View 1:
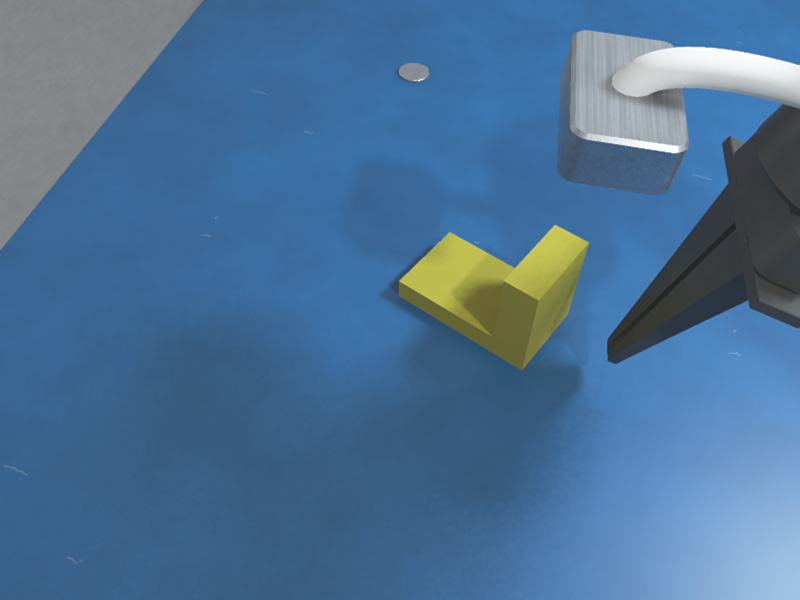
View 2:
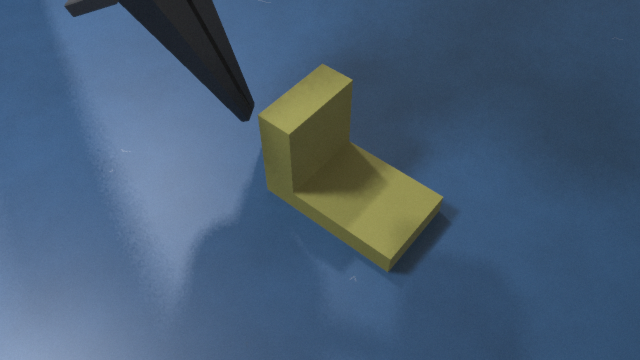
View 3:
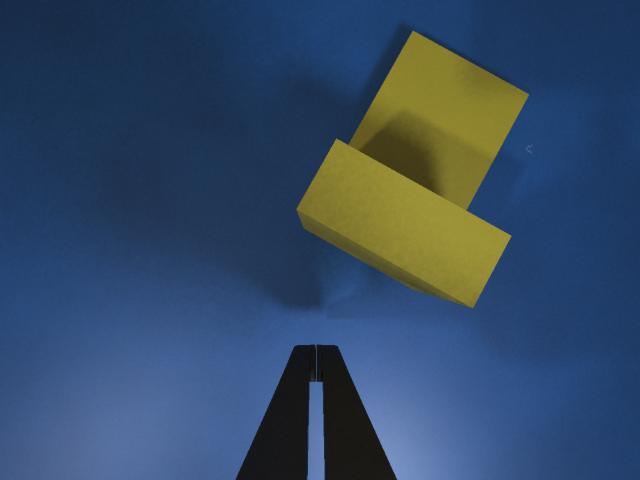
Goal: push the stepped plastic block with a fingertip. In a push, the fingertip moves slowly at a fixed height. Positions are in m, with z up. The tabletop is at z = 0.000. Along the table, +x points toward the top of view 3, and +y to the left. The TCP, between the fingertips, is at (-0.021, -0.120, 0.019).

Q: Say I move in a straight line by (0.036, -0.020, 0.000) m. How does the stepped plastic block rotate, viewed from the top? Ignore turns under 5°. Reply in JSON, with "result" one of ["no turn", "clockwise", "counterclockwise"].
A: {"result": "no turn"}

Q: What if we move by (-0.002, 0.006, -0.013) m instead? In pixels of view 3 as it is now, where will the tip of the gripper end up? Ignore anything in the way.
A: (300, 346)
